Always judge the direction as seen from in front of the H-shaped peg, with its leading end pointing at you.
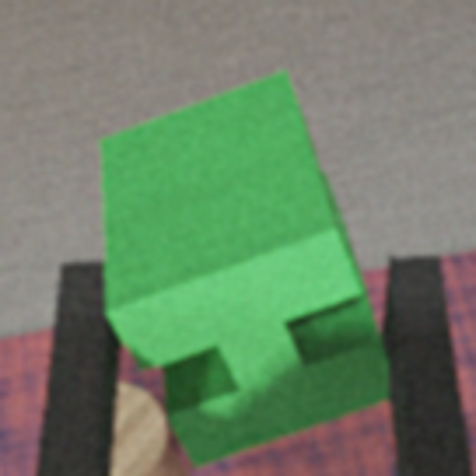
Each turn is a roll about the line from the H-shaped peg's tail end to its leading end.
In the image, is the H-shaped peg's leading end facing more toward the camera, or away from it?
Away
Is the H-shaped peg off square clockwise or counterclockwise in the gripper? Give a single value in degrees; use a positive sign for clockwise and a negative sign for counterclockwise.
+19.0
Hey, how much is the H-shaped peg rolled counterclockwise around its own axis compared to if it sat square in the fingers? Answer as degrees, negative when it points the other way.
-19.0
